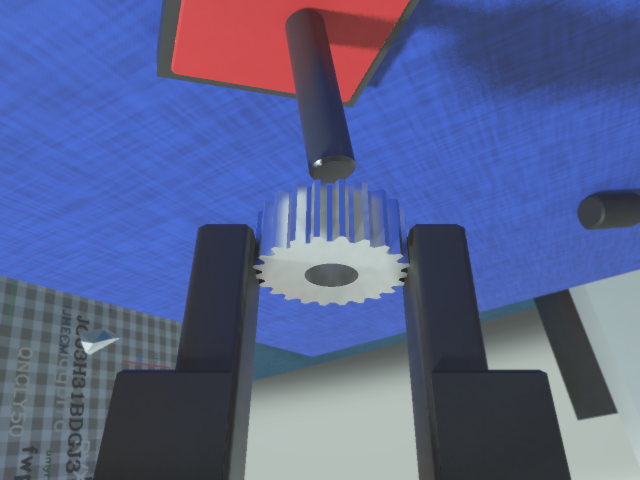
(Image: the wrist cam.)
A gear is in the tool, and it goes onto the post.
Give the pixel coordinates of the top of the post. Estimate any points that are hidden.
[333, 172]

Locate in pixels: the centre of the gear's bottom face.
[331, 223]

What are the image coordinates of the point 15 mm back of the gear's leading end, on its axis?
[331, 273]

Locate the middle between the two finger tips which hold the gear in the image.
[331, 241]

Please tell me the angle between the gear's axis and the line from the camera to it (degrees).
58°

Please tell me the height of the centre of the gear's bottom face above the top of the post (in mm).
14 mm

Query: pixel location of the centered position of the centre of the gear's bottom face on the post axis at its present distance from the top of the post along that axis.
[341, 215]

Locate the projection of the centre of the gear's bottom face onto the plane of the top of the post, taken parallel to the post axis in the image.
[323, 180]

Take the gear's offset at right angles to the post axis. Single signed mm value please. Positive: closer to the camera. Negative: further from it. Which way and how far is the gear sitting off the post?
-3

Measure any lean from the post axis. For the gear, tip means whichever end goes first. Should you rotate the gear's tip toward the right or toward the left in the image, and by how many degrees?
Toward the left, 9°

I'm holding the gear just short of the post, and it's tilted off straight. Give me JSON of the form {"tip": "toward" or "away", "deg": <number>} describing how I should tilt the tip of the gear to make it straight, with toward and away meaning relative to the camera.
{"tip": "toward", "deg": 5}

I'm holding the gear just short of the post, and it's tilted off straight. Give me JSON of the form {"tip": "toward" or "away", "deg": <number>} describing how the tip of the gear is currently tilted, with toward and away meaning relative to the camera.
{"tip": "away", "deg": 5}

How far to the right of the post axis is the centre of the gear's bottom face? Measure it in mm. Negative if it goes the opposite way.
-3

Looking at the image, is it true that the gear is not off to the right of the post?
Yes

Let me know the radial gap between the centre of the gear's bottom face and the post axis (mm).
5 mm
